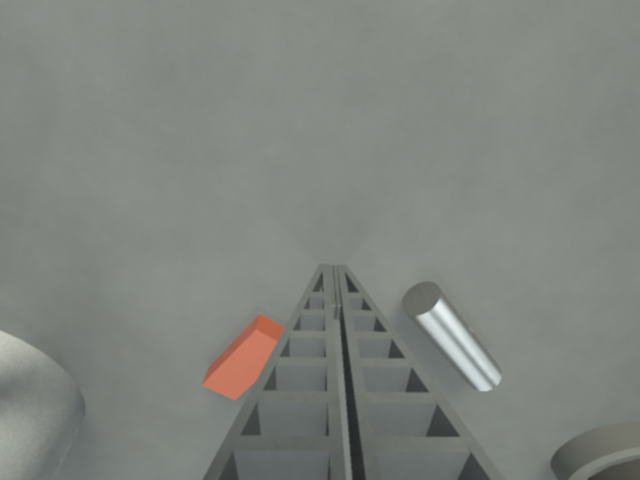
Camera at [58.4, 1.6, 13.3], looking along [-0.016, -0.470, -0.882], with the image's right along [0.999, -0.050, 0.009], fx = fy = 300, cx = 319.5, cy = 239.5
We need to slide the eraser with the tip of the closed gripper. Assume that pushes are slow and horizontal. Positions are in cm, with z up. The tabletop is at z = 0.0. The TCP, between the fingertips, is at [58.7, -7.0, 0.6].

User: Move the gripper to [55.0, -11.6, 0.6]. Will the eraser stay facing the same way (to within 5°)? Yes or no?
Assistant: Yes
